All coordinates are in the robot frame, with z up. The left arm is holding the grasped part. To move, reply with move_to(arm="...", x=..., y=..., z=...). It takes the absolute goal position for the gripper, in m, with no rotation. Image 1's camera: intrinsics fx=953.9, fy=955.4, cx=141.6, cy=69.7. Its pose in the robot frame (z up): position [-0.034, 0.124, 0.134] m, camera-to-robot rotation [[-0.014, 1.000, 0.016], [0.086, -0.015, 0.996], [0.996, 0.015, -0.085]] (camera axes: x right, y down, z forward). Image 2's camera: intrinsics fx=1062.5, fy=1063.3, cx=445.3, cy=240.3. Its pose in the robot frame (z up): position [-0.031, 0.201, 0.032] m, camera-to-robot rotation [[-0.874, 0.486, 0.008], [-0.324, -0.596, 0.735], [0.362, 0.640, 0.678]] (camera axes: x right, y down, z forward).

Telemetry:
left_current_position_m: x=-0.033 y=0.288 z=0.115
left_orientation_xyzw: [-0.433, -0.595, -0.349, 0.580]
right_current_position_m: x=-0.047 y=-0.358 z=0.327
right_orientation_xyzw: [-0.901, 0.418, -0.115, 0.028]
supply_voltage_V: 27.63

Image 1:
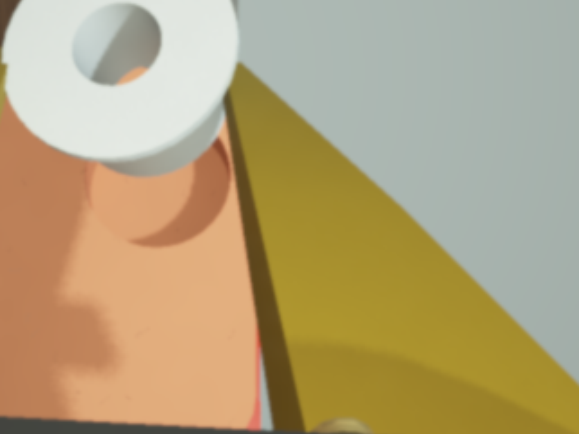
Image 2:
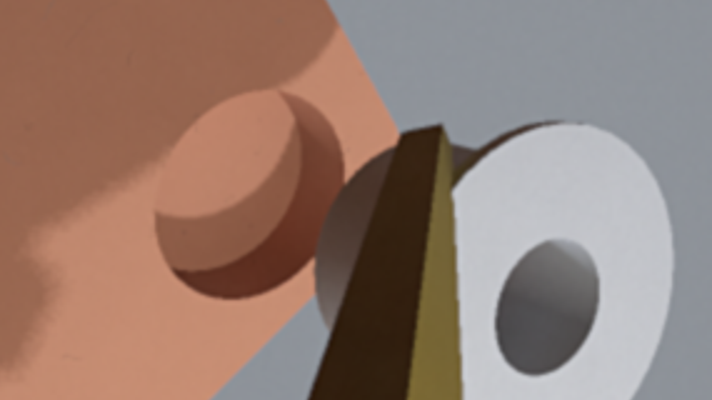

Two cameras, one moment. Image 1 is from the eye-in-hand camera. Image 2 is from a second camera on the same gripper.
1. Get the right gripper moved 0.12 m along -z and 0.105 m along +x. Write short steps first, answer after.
Now at x=-0.047 y=-0.358 z=0.327
Move by x=0.105 y=0.000 z=-0.120
x: -0.047 + 0.105 = 0.058
y: -0.358 + 0.000 = -0.358
z: 0.327 - 0.120 = 0.207
Answer: move_to(arm="right", x=0.058, y=-0.358, z=0.207)
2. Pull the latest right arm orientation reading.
[-0.901, 0.418, -0.115, 0.028]
